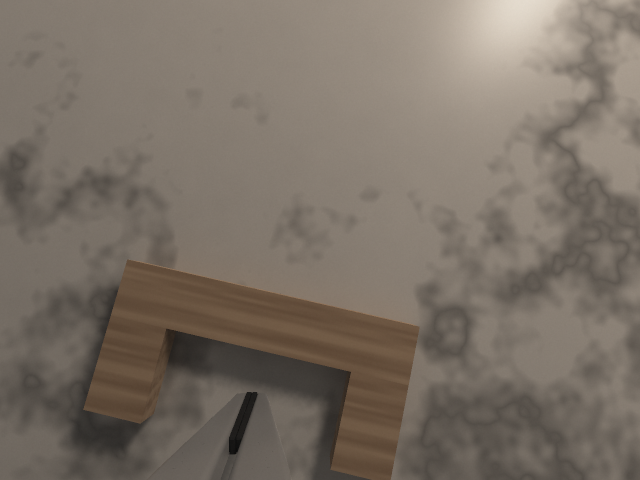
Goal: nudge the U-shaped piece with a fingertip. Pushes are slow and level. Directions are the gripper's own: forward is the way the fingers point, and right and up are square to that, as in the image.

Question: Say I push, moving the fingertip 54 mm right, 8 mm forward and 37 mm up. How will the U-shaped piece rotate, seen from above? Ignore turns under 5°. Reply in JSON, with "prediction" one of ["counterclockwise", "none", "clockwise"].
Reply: {"prediction": "counterclockwise"}
